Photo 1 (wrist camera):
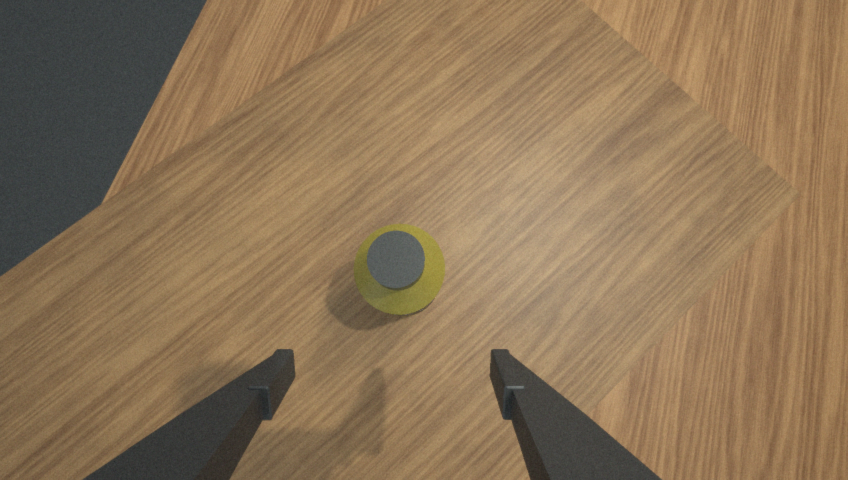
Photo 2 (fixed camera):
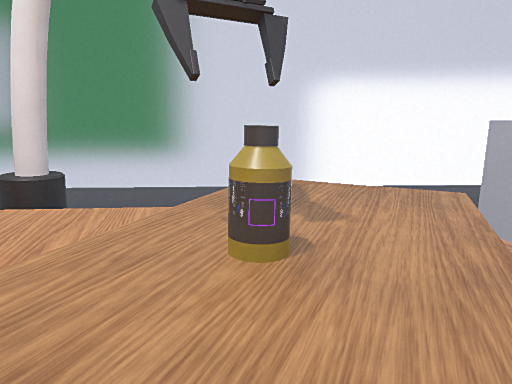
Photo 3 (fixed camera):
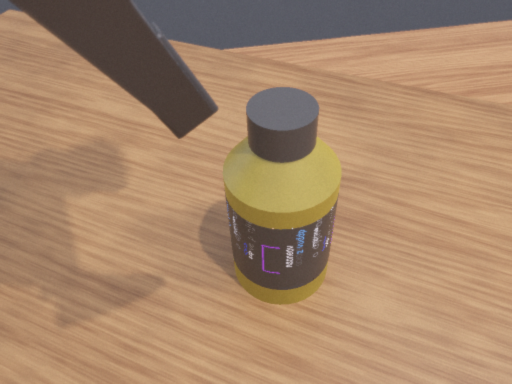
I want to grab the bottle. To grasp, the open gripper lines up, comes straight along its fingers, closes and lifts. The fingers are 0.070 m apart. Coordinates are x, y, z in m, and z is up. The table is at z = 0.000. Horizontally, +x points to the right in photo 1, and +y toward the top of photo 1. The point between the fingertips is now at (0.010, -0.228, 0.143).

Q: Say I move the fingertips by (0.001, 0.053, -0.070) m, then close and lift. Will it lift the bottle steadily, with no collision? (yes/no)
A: yes
